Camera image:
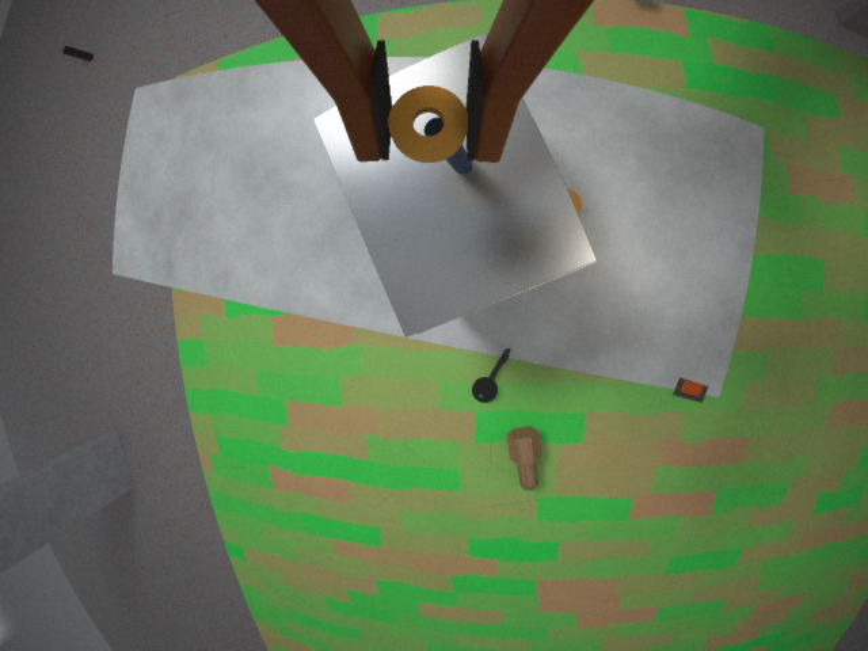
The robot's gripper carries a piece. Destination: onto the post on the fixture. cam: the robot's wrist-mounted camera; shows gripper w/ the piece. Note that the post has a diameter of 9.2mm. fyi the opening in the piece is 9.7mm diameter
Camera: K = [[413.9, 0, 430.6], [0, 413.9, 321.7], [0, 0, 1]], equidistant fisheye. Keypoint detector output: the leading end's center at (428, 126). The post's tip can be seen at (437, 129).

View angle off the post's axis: 20°
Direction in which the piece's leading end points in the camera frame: [-0.01, -0.21, 0.98]
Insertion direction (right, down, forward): [0.21, -0.17, 0.96]
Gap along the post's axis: 3.4 mm
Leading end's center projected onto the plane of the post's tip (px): (430, 129)
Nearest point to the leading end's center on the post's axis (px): (435, 126)

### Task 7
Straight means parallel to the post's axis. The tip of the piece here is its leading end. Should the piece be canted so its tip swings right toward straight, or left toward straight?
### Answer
Right

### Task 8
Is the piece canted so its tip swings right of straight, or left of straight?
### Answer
Left

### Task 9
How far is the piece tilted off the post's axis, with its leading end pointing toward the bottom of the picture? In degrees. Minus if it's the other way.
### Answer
-2

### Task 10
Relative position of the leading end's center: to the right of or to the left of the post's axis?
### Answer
Left

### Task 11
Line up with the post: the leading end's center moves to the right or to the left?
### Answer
Right
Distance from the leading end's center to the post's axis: 2.1 mm
